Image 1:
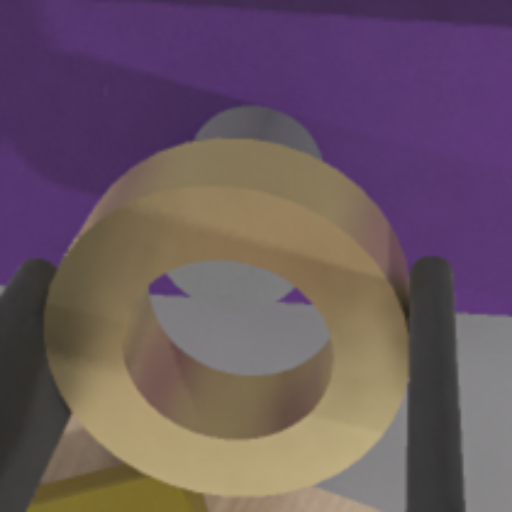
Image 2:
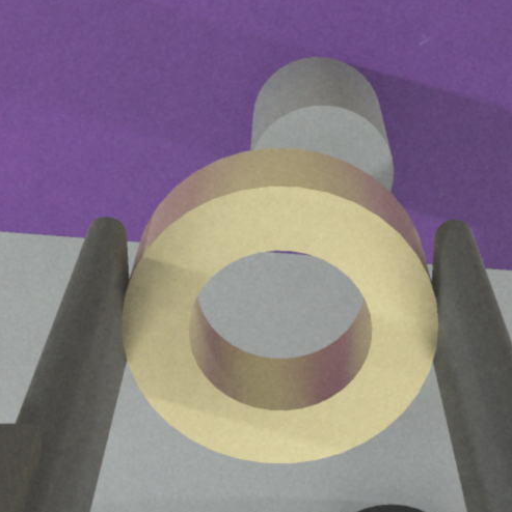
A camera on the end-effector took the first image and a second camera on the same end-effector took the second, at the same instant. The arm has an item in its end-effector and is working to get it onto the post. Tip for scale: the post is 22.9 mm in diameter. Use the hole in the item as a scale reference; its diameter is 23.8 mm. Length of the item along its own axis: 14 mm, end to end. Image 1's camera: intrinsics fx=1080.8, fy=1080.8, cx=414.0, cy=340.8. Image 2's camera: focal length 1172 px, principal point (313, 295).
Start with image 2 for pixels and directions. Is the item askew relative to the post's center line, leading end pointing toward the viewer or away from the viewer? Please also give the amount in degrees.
0.3 degrees toward
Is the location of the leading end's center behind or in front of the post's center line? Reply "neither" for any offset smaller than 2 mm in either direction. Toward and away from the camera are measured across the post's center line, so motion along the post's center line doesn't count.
behind
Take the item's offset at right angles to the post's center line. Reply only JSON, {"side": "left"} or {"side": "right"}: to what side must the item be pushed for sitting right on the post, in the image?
{"side": "right"}
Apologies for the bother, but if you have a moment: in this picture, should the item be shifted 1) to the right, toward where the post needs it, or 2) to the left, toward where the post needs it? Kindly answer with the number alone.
1
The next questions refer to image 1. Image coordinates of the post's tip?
(232, 243)
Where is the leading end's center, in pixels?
(245, 295)
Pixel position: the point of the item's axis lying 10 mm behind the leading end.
(233, 336)
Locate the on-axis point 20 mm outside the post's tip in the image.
(209, 311)
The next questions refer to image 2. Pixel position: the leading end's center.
(280, 285)
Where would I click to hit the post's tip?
(321, 174)
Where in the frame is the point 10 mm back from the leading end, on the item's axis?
(280, 318)
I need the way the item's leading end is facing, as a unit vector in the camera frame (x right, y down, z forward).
[-0.02, -0.46, 0.89]
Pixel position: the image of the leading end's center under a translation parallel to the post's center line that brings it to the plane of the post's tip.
(281, 211)
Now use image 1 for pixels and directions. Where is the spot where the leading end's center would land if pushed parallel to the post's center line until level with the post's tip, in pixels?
(271, 204)
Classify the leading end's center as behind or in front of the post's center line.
in front
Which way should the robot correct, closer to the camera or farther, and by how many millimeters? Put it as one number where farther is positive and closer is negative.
+8.1 mm
